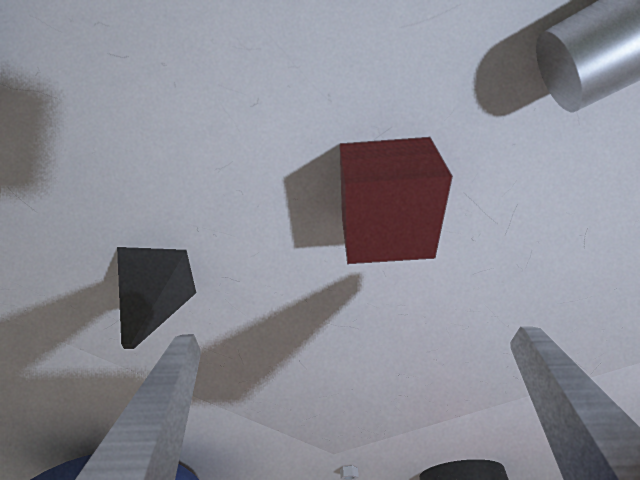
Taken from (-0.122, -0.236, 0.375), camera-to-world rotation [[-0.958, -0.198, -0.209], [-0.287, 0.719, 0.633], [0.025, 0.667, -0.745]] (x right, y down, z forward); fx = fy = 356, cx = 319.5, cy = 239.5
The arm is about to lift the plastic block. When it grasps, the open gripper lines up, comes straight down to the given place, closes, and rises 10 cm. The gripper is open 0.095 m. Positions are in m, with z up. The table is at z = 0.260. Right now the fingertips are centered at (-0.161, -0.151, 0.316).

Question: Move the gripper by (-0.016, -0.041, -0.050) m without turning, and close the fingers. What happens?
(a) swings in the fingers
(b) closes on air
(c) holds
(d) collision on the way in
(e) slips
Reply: c
